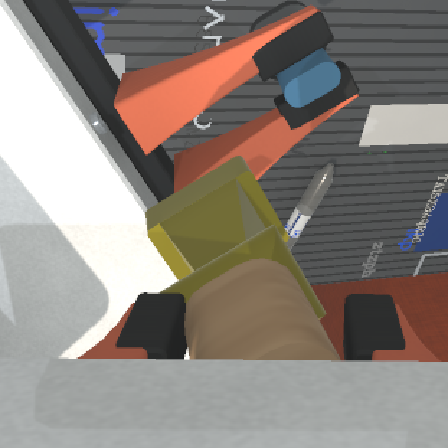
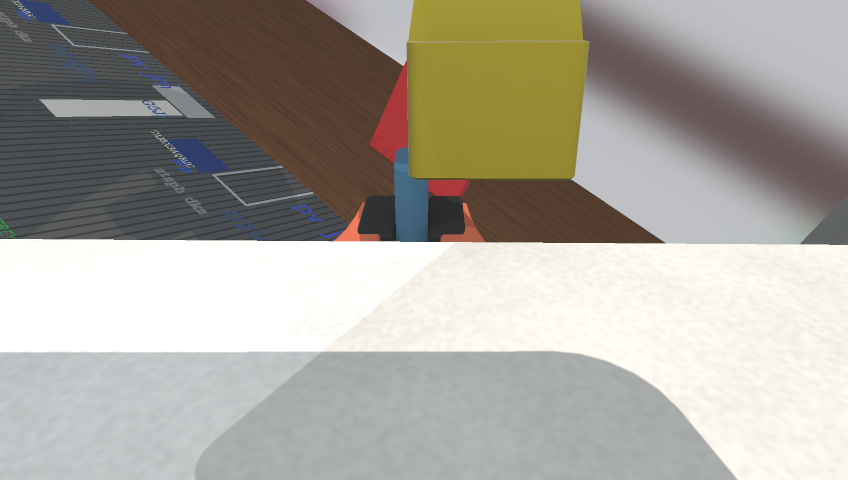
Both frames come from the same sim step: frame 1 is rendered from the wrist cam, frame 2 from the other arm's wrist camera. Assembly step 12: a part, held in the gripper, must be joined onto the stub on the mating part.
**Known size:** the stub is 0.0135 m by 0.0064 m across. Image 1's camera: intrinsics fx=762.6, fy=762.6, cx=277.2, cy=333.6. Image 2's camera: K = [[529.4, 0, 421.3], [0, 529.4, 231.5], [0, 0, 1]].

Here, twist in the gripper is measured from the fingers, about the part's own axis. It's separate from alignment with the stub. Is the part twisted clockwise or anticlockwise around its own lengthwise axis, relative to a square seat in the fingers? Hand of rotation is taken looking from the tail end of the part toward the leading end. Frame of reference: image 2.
anticlockwise
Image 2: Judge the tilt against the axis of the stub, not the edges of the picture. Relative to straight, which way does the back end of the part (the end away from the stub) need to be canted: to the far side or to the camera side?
Camera side
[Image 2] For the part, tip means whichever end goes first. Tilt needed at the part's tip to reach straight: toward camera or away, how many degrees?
Away, 7°
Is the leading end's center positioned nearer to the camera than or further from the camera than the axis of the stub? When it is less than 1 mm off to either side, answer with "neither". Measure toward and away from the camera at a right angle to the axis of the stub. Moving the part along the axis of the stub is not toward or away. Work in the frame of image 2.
nearer
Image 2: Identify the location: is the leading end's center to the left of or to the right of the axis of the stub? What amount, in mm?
11 mm right
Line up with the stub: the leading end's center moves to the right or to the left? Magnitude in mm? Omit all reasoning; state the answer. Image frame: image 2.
11 mm left
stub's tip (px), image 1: (312, 84)
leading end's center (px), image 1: (212, 215)
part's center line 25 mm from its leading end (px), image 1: (226, 254)
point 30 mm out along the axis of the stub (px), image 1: (332, 118)
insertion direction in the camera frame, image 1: [-0.09, -0.50, 0.86]
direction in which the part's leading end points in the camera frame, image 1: [-0.18, -0.44, 0.88]
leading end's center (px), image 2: (483, 152)
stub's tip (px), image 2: (411, 158)
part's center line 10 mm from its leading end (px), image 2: (486, 70)
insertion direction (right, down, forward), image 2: [0.01, 0.87, 0.49]
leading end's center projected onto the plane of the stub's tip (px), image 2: (478, 245)
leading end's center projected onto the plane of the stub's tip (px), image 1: (211, 194)
